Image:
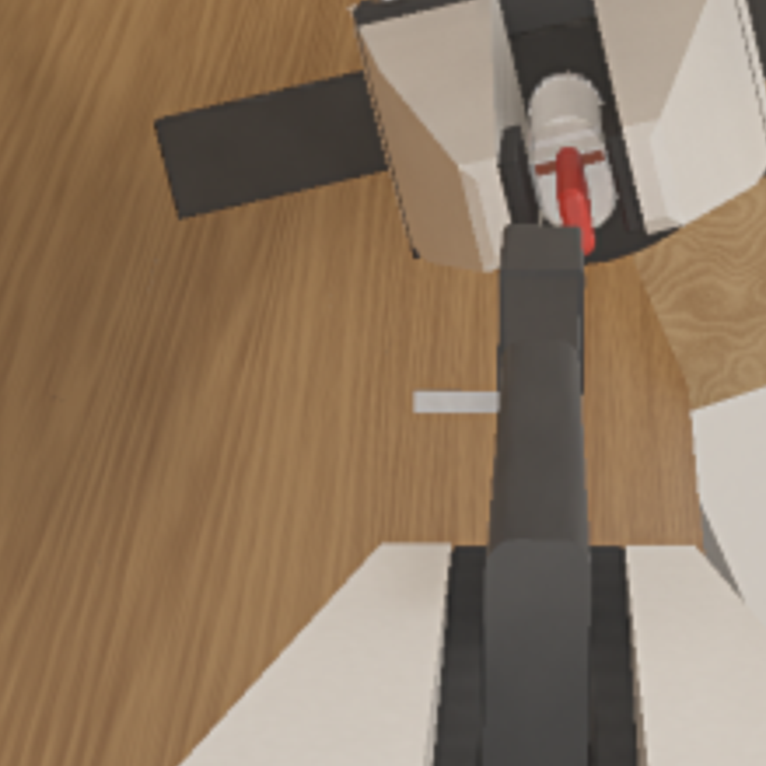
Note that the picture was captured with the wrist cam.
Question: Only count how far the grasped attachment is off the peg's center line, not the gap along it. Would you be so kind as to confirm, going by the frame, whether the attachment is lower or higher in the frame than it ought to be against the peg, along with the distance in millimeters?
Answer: Lower, 4.6 mm
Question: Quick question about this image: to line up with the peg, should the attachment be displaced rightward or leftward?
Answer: It should be displaced rightward.
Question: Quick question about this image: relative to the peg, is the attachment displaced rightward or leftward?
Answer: It's displaced leftward.
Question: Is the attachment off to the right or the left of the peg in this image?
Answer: The left
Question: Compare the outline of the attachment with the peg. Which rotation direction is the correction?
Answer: Counterclockwise
